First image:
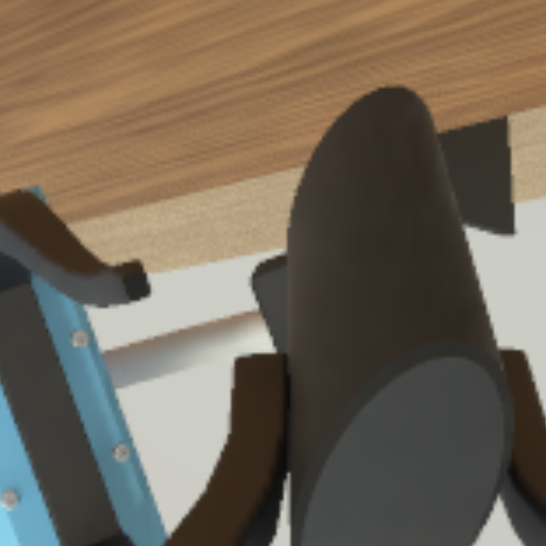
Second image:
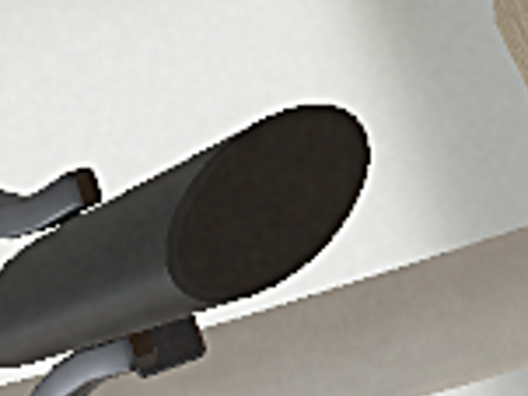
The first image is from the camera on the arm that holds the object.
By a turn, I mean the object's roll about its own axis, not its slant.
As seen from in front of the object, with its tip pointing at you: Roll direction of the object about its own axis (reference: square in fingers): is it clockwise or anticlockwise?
anticlockwise
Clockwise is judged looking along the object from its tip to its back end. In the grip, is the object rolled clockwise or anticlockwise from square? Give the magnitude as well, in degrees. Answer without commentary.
anticlockwise, 18.3°
